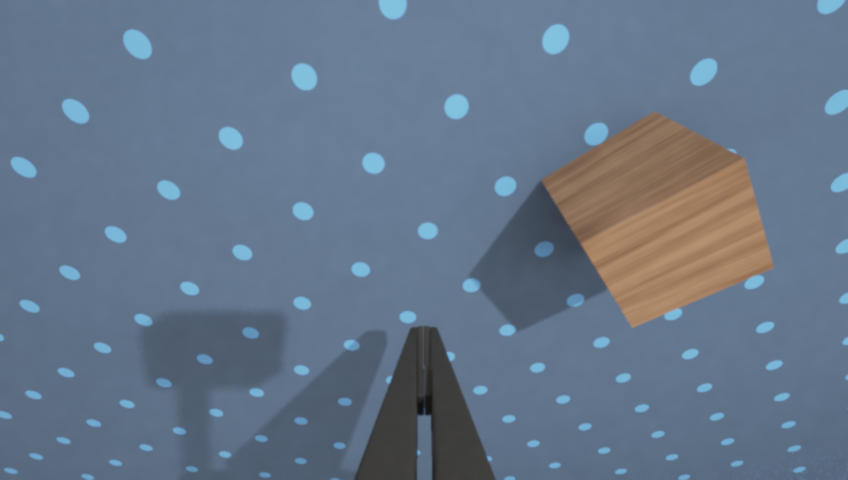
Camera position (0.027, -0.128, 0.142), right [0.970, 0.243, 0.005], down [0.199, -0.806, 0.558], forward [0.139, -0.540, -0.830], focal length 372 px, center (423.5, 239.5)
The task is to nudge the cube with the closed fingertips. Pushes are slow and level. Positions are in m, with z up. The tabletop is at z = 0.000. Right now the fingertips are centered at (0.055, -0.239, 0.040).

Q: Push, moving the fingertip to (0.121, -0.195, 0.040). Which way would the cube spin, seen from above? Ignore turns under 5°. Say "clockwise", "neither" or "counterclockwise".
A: counterclockwise
